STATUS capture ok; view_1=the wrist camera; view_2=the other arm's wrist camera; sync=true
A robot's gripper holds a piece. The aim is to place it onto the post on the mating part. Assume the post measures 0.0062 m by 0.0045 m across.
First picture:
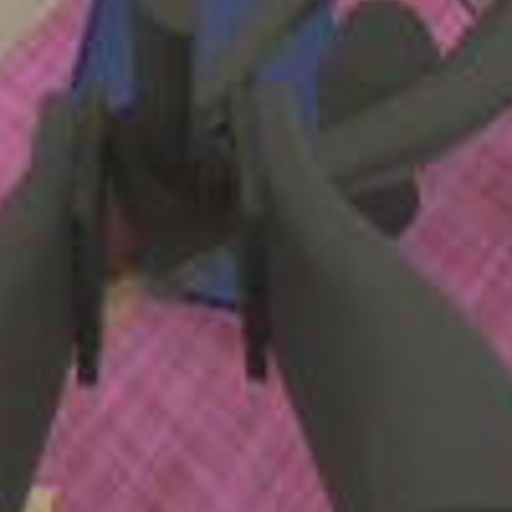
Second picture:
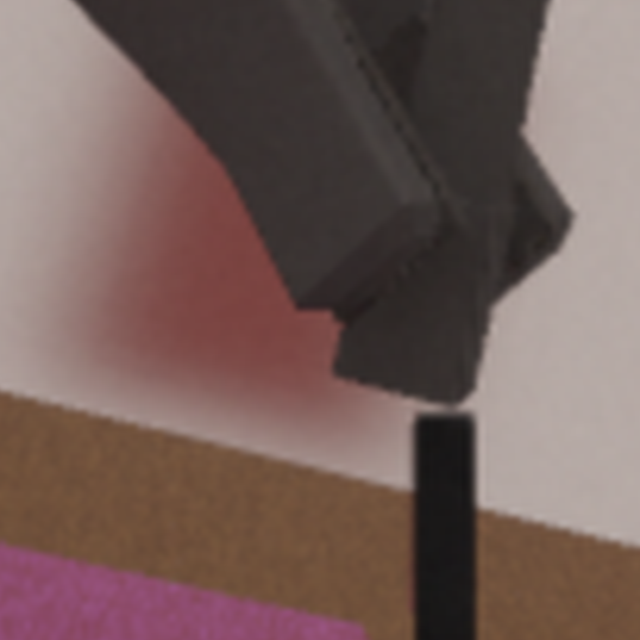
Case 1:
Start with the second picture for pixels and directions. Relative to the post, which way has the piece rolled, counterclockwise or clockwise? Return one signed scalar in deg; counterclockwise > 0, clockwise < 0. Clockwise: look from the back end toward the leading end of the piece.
-9

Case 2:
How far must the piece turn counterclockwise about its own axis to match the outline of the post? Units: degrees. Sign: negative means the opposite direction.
9

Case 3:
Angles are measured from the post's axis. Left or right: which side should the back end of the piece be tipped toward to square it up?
Left

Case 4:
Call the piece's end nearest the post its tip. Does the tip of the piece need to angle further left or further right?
Further right

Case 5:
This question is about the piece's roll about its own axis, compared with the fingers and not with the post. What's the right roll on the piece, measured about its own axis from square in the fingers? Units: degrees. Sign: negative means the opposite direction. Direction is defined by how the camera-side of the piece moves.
25
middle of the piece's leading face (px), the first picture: (168, 211)
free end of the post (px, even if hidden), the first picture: (149, 186)
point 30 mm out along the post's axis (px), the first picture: (180, 124)
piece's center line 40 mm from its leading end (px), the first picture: (161, 54)
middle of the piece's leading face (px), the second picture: (403, 384)
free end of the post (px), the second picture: (444, 412)
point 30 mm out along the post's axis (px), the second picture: (443, 105)
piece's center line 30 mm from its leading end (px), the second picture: (472, 85)
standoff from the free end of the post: 2.7 mm
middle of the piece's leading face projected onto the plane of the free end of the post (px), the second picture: (404, 412)
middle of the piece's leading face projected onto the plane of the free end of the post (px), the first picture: (165, 216)

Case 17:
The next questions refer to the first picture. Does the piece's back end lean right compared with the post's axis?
no

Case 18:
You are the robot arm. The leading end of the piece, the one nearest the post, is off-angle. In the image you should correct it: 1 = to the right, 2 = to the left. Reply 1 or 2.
2
